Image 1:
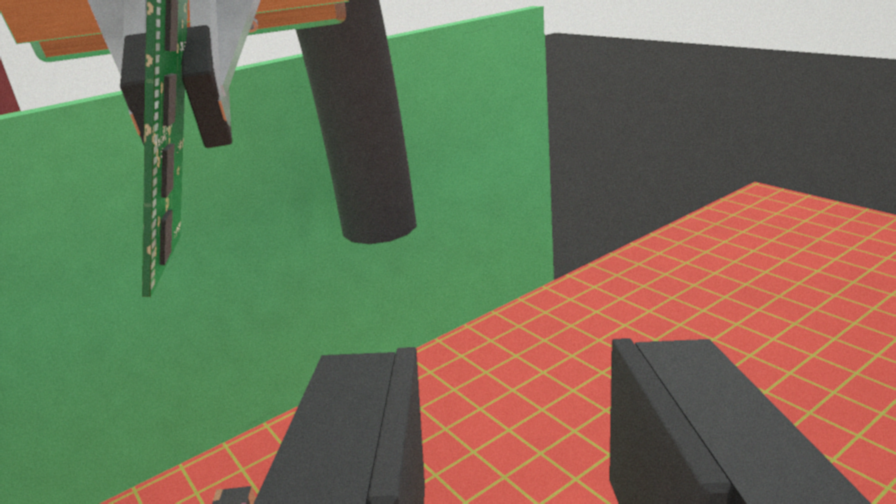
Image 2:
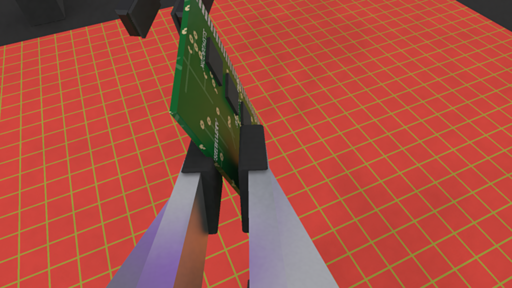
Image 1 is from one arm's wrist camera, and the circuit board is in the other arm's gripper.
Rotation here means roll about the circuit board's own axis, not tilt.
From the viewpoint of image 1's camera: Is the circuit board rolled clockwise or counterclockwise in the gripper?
clockwise
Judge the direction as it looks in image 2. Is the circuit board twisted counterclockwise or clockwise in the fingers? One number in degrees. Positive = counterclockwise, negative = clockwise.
15.7
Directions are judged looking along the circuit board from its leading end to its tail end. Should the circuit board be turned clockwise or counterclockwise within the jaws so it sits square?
counterclockwise
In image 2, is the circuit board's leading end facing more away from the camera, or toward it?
away
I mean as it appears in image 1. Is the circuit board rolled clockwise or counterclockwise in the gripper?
clockwise
